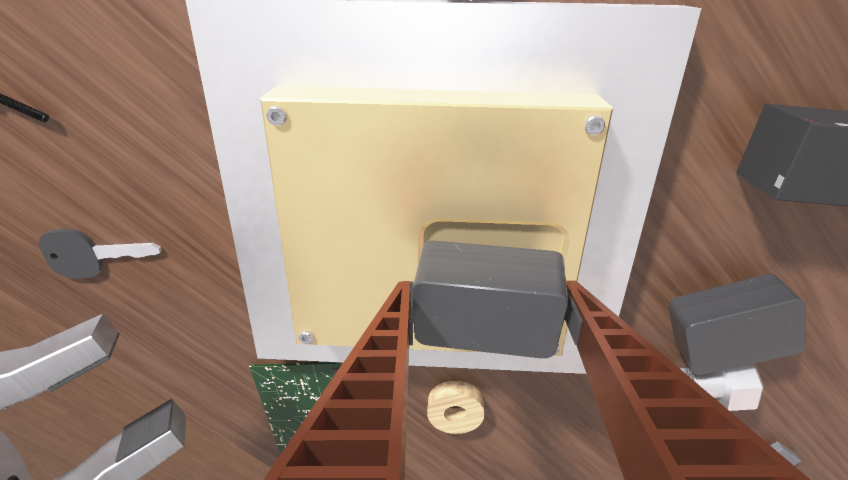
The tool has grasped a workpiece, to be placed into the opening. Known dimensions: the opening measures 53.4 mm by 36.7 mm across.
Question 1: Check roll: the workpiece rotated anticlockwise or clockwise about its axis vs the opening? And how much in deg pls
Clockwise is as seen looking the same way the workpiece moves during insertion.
1 degree anticlockwise
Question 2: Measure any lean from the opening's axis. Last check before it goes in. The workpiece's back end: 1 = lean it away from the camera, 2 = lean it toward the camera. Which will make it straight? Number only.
2
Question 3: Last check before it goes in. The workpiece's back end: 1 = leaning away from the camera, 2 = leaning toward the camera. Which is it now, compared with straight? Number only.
1
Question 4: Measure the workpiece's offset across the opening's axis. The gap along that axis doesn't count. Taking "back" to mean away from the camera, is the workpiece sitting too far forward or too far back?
too far forward
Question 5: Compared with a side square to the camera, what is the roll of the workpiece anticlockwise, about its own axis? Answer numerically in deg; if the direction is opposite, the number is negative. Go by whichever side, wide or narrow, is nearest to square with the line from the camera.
-1
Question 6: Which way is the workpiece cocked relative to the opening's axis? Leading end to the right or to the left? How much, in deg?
8 degrees right
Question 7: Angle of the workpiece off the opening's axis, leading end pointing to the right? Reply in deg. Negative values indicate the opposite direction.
8
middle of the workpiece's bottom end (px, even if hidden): (489, 278)
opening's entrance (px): (490, 267)
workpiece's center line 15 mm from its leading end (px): (487, 309)
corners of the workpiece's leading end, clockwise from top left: (422, 239), (564, 251), (550, 314), (424, 301)
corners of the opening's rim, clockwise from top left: (423, 223), (566, 228), (552, 307), (422, 302)
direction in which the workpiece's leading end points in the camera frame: [0.15, -0.64, 0.75]
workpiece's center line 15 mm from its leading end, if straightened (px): (492, 302)
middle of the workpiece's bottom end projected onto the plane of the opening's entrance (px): (487, 260)
